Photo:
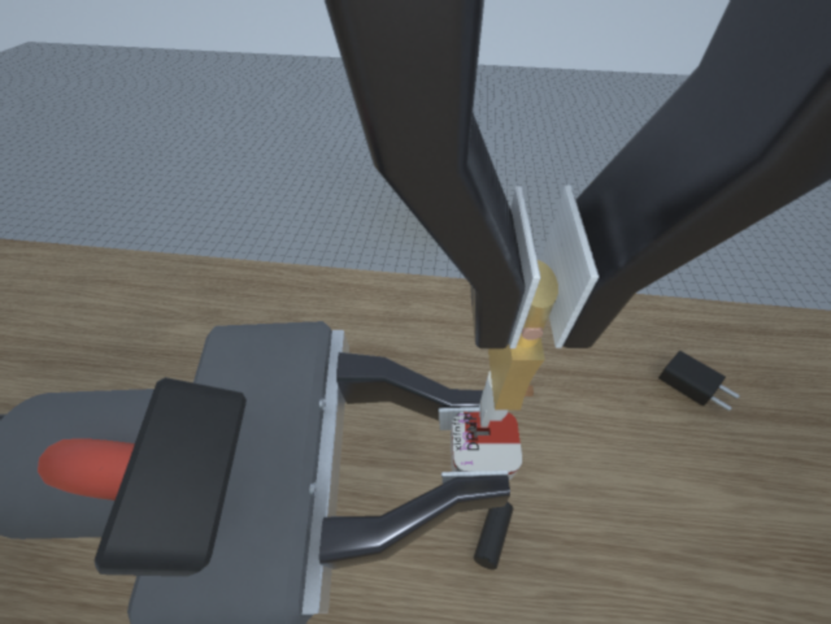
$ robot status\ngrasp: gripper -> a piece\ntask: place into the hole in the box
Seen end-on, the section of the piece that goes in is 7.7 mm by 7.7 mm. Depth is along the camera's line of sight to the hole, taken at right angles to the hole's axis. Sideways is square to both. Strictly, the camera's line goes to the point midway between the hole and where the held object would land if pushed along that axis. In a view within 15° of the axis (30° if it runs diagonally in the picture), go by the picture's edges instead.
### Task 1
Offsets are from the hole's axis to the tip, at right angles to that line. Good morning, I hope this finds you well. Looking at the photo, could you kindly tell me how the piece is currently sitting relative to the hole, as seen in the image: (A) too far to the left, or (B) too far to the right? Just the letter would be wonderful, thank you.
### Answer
B

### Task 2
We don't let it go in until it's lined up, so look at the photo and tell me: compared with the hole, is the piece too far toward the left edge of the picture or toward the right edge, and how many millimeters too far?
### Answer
Toward the right edge, 1.7 mm
